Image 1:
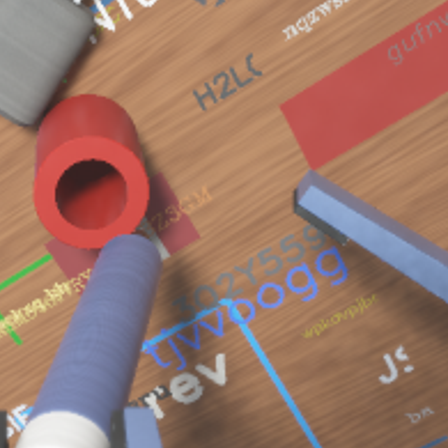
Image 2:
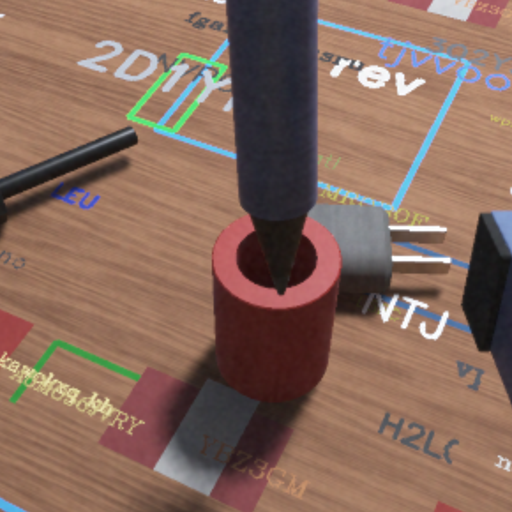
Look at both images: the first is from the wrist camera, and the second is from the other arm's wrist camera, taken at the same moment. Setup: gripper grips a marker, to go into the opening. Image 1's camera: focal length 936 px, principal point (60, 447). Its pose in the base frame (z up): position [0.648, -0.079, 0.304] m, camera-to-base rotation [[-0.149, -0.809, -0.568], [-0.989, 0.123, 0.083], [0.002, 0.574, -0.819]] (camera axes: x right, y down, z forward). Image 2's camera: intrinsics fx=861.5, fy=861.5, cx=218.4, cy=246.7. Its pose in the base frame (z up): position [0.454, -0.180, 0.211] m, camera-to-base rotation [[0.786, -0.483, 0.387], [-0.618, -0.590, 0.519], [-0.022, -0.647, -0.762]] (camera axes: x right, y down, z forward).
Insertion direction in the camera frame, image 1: [0.00, -0.57, 0.82]
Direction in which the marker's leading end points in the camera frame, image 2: [0.07, 0.78, 0.62]
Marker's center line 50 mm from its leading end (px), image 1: (119, 296)
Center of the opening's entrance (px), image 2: (276, 256)

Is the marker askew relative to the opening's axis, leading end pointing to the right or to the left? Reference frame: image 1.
Right

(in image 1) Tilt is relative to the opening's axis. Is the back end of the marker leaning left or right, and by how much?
Left, 10°

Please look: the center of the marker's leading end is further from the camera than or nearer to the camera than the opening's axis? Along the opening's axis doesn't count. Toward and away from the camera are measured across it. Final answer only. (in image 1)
Further

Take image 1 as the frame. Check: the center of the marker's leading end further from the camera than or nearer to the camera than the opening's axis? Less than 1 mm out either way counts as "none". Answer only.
Further

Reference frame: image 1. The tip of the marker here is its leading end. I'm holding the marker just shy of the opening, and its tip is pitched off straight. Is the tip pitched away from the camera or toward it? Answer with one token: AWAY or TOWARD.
AWAY

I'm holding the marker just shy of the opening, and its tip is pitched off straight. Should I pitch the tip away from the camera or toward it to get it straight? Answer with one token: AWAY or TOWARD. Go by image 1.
TOWARD
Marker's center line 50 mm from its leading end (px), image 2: (275, 112)
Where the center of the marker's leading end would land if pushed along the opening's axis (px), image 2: (280, 309)
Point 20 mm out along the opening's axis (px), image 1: (93, 221)
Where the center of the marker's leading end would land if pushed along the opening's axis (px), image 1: (140, 222)
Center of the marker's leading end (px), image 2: (281, 293)
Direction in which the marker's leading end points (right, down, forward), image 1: [0.19, -0.52, 0.83]
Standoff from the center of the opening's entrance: 6 mm
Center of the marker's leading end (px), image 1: (142, 230)
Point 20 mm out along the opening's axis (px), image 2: (278, 204)
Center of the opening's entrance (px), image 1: (91, 195)

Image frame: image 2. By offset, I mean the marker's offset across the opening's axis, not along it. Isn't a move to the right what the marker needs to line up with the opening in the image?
No

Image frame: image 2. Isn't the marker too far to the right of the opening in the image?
Yes
